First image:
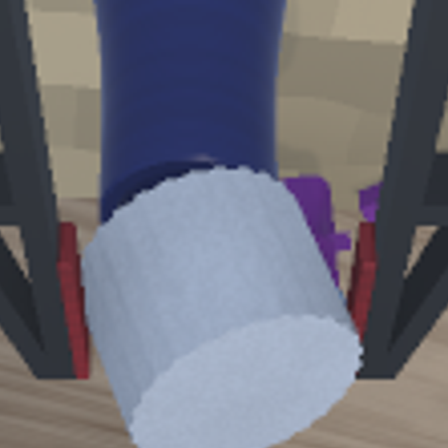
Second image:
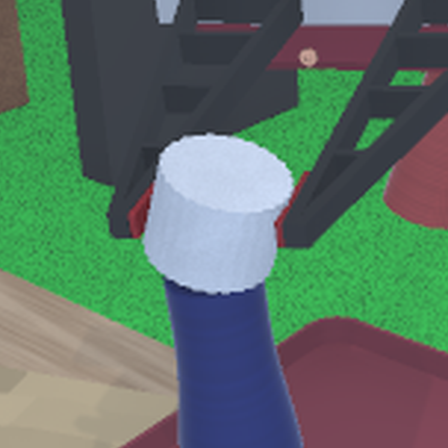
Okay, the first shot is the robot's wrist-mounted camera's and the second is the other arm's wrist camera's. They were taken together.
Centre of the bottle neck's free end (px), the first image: (188, 220)
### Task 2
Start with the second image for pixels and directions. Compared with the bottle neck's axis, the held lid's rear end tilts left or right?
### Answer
Right
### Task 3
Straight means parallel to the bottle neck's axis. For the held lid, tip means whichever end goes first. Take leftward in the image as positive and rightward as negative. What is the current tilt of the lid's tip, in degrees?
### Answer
17.8°
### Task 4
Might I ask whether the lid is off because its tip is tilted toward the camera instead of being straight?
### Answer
No
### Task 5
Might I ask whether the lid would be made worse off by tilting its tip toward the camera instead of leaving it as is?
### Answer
No
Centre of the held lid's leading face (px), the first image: (188, 256)
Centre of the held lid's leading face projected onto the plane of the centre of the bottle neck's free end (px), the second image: (211, 269)
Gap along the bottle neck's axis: 4.4 mm
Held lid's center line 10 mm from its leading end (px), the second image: (218, 208)
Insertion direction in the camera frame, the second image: [0.10, 0.91, 0.40]
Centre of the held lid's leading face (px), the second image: (208, 250)
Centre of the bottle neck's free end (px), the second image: (212, 269)
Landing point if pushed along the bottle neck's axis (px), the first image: (188, 222)
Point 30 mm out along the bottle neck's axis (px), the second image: (190, 131)
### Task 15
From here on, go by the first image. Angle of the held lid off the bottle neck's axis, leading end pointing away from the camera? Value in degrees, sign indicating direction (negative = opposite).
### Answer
+0.9
